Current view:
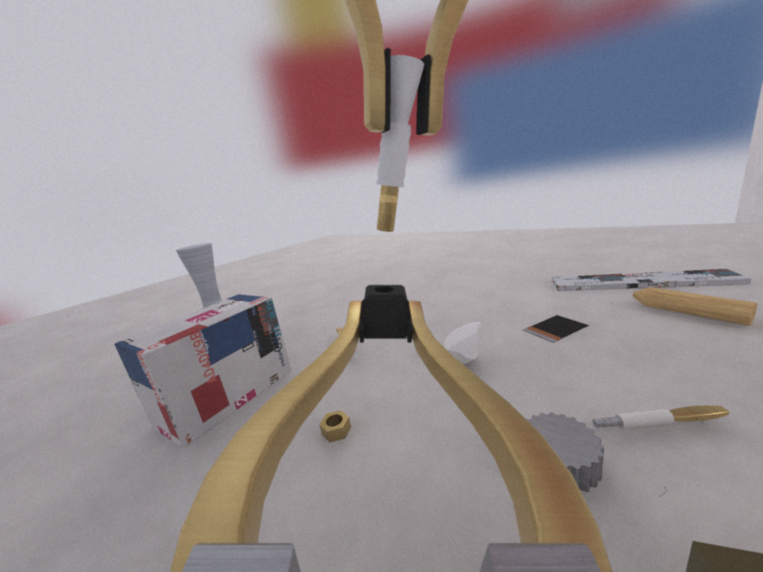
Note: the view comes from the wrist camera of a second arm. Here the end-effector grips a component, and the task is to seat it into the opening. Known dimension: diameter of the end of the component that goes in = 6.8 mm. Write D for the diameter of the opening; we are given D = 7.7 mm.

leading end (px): (385, 230)
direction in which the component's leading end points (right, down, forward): [-0.11, 0.94, 0.32]
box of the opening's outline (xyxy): [374, 286, 393, 292]
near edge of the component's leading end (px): (385, 231)
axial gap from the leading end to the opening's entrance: 23.2 mm
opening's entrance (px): (384, 289)
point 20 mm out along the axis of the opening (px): (384, 239)

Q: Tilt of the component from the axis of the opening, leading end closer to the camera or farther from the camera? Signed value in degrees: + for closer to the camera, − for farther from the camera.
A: -0.4

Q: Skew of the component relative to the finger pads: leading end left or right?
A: left
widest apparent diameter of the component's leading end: 17 px
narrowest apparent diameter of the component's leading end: 3 px
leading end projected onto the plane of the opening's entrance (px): (384, 287)

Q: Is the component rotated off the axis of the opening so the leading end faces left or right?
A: left

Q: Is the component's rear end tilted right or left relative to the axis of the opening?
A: right

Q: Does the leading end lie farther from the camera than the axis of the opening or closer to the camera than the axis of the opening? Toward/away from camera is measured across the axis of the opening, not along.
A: farther
